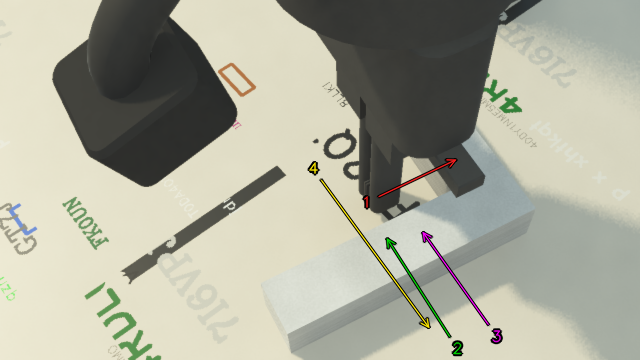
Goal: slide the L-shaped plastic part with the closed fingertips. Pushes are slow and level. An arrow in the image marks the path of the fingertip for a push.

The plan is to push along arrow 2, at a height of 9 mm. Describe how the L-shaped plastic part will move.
It slides, and turns clockwise by about 15° (seen from above).
